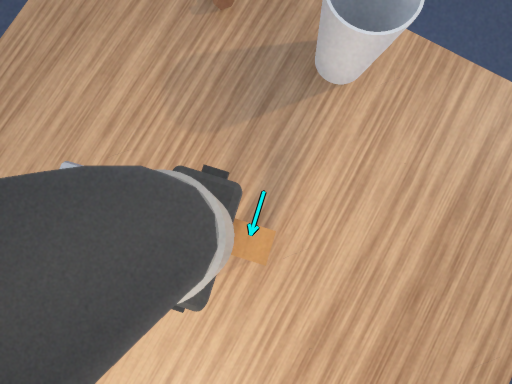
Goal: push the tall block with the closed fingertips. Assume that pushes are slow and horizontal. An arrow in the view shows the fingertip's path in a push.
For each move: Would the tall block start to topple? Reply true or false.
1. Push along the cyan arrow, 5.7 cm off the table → true
